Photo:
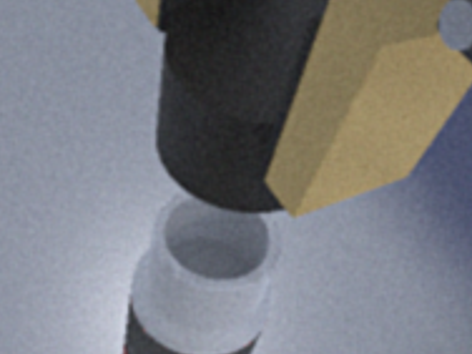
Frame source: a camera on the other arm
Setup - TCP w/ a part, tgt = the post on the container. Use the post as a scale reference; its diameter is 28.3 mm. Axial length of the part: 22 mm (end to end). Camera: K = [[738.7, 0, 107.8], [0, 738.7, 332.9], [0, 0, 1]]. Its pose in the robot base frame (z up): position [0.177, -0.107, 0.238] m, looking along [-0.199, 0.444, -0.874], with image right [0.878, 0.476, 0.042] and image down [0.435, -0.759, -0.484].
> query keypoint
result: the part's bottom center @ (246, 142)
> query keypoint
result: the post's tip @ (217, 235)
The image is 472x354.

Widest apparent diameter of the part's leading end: 183 px
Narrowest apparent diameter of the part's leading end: 135 px
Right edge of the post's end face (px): (277, 251)
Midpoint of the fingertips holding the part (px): (262, 81)
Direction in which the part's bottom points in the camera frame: [-0.01, 0.48, 0.88]
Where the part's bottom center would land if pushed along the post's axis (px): (219, 232)

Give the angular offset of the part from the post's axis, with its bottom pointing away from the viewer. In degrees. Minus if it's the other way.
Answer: 1

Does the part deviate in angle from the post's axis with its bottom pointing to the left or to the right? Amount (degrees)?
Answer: 2° right

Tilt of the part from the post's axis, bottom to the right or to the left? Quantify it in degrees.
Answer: 2° right

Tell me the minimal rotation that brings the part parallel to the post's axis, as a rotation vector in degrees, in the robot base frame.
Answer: [-1, 2, 0]

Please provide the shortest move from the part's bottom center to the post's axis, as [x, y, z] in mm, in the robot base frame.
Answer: [-0.2, -1.0, 0.0]

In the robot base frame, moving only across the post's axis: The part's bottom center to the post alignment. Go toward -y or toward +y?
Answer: -y

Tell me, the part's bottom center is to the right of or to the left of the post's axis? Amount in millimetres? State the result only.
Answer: 0.4 mm right

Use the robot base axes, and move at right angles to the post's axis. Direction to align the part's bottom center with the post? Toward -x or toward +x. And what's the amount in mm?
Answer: 0.2 mm -x
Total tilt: 2°
